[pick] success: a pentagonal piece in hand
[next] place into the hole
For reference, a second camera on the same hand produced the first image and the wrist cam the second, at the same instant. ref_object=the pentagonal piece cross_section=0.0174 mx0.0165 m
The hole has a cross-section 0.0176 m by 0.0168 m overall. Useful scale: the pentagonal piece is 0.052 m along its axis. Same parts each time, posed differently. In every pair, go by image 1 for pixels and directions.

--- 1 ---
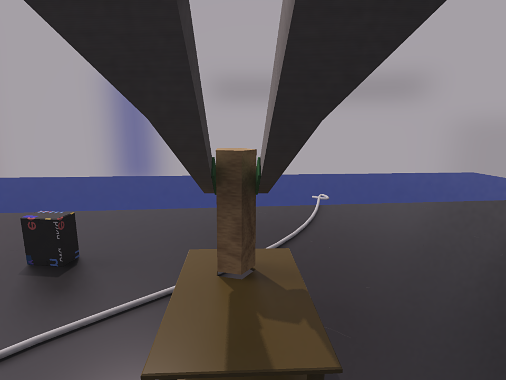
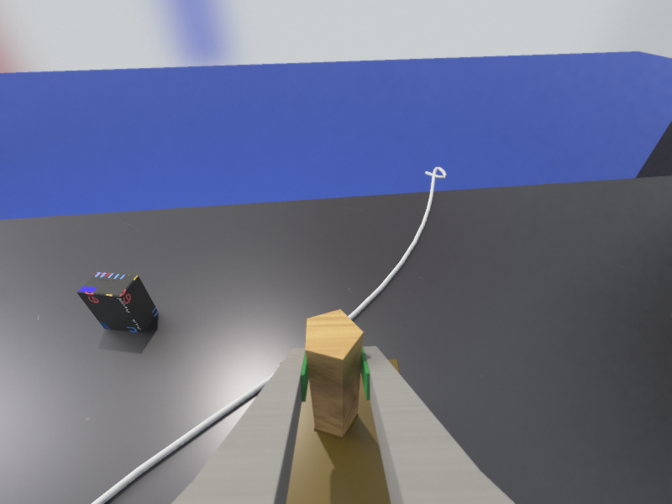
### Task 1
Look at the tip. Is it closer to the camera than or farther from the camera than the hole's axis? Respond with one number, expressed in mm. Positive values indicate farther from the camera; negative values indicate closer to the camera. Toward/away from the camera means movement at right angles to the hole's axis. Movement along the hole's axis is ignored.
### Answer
0.0
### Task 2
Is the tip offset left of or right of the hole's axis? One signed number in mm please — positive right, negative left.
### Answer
0.0
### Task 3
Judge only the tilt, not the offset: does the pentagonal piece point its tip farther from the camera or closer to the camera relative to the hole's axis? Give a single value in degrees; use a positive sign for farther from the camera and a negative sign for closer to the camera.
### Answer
0
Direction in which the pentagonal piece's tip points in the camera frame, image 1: [-0.01, 0.98, 0.20]

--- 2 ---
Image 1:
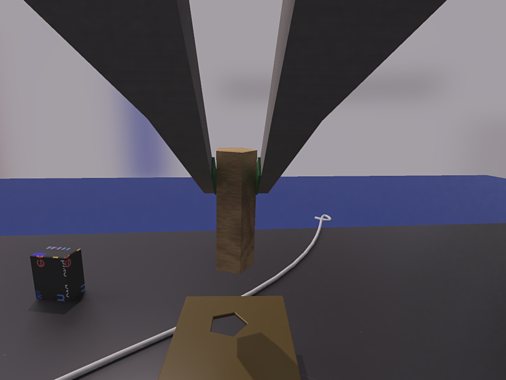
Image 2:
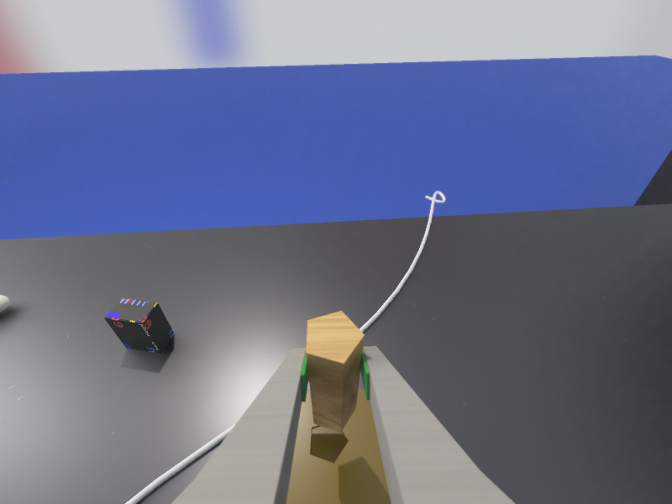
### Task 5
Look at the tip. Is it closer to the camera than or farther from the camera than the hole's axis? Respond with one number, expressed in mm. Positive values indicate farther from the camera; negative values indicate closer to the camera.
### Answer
0.6
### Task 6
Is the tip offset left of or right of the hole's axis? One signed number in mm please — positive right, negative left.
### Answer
2.8
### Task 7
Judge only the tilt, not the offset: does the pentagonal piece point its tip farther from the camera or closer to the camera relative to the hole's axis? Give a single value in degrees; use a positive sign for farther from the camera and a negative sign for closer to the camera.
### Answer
3
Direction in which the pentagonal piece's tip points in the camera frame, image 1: [-0.03, 0.97, 0.25]

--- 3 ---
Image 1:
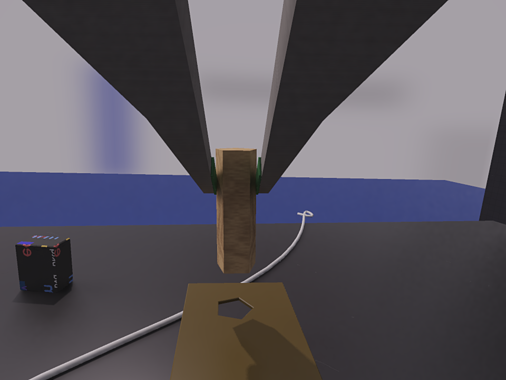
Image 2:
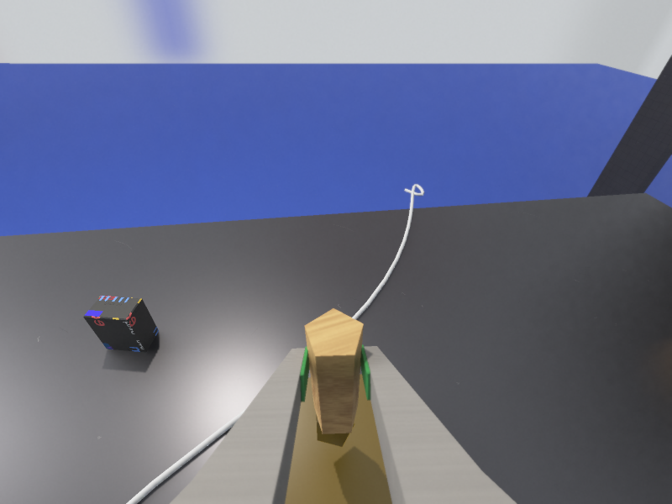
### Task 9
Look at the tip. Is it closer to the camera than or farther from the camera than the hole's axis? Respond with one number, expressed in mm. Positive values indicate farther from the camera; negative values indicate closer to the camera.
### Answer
-5.3
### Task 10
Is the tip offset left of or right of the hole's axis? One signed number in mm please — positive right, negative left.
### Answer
0.3
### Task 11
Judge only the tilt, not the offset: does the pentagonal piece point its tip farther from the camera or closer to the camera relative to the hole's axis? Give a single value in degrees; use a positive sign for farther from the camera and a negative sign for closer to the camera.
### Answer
0
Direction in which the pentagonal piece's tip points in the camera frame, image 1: [-0.01, 0.98, 0.20]

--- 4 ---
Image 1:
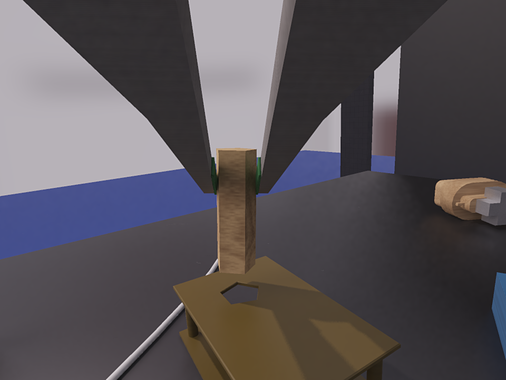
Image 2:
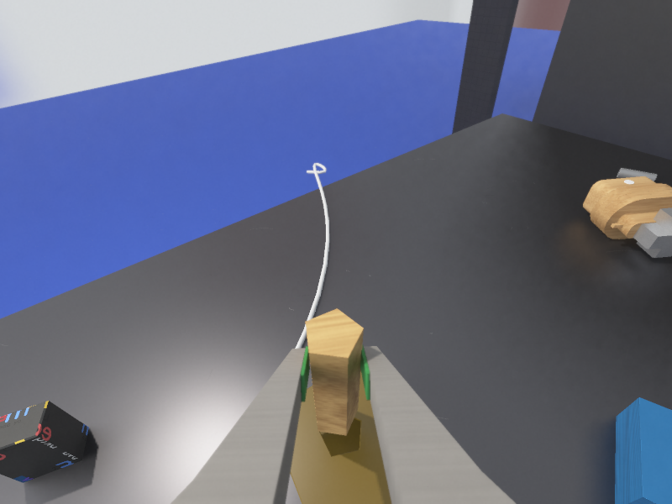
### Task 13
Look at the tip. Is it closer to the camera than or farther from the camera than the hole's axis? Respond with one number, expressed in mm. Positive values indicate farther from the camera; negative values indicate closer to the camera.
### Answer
3.0
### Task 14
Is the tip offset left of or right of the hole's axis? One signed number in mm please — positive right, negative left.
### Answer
-1.6
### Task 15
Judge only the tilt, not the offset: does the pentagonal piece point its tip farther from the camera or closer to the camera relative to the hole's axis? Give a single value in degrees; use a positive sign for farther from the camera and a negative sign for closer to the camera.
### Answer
-2
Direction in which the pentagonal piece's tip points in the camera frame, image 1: [-0.01, 0.98, 0.20]

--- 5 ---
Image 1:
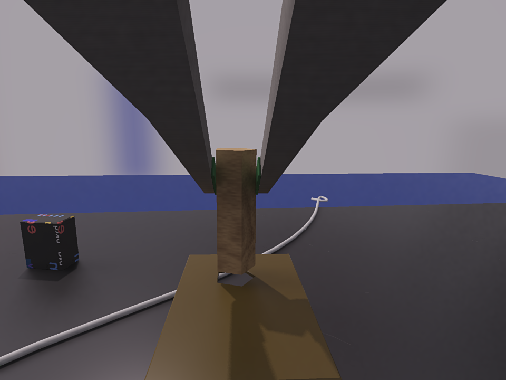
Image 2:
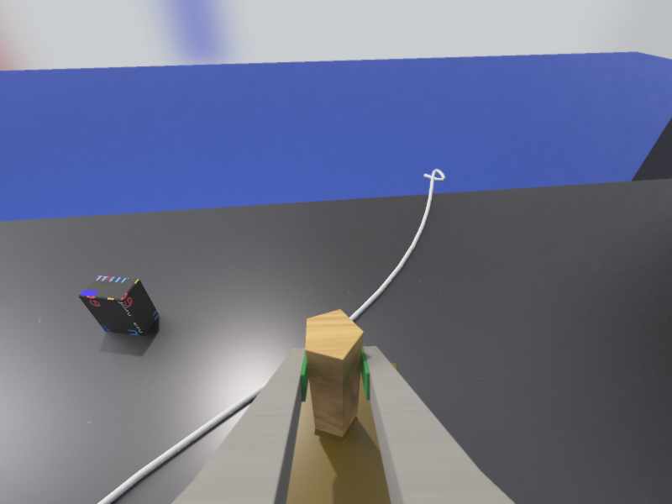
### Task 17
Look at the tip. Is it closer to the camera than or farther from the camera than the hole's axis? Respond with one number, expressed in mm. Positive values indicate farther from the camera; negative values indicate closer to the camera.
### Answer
0.1
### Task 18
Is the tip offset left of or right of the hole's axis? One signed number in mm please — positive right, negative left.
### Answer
0.0
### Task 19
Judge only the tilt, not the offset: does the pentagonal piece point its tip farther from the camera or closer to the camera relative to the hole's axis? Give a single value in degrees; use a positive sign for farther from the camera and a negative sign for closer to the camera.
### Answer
0
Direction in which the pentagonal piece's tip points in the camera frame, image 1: [-0.01, 0.98, 0.20]

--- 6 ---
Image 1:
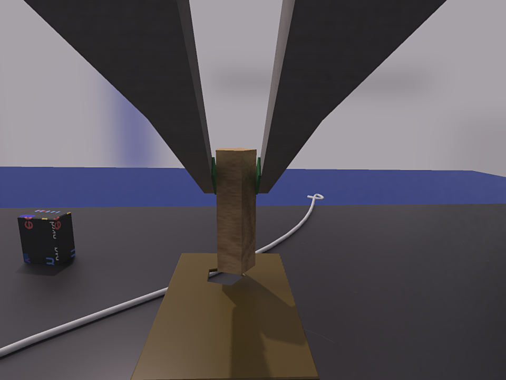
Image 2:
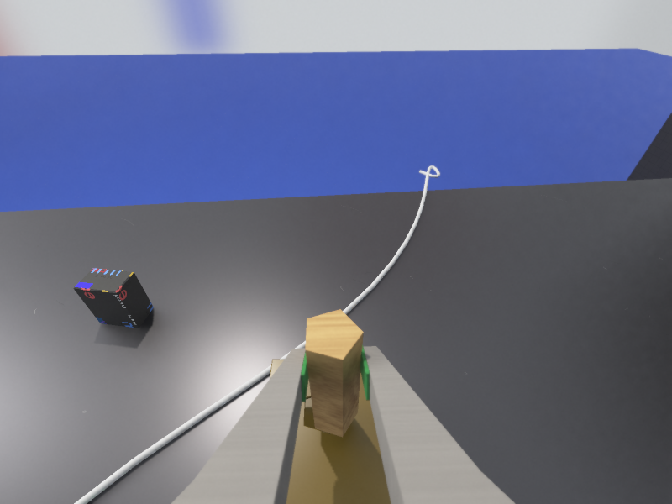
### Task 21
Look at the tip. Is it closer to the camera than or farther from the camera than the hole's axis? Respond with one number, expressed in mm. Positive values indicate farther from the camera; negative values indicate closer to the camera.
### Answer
-4.0
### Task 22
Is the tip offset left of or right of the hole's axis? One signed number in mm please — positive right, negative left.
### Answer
4.5
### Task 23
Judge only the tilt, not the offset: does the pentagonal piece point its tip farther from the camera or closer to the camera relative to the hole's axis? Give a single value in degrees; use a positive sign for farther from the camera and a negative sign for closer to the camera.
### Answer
-1
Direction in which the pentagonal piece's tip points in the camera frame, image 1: [-0.01, 0.98, 0.20]
